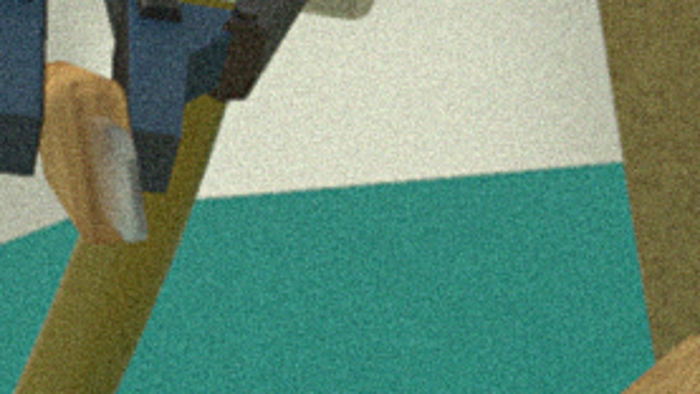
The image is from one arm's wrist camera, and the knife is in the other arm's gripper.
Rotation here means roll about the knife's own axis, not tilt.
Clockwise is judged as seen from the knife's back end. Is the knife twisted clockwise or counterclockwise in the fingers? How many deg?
Clockwise, 16 deg

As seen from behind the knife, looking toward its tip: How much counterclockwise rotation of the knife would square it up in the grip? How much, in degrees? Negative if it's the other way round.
16

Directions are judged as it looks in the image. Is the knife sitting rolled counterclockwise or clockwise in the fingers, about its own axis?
Counterclockwise

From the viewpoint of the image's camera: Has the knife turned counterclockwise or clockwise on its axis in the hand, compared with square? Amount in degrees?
Counterclockwise, 16 deg
